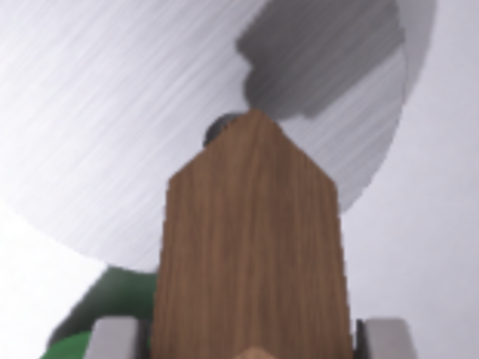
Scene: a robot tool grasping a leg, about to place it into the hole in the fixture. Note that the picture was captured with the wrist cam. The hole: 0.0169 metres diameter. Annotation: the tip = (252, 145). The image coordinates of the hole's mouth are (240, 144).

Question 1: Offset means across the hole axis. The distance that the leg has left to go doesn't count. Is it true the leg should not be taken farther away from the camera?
No
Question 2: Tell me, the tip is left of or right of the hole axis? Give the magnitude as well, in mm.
Right, 2.6 mm
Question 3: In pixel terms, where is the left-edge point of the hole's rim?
(203, 144)
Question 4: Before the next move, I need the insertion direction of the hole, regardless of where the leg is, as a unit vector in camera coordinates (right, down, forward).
[0.00, -0.61, 0.79]
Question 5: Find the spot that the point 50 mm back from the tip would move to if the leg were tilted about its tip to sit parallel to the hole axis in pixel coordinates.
(252, 291)
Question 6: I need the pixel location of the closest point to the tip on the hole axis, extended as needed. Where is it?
(239, 170)
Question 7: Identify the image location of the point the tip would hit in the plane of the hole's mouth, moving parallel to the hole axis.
(252, 120)
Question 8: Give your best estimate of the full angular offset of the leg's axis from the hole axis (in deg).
0°
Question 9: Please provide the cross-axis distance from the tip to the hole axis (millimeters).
6.6 mm
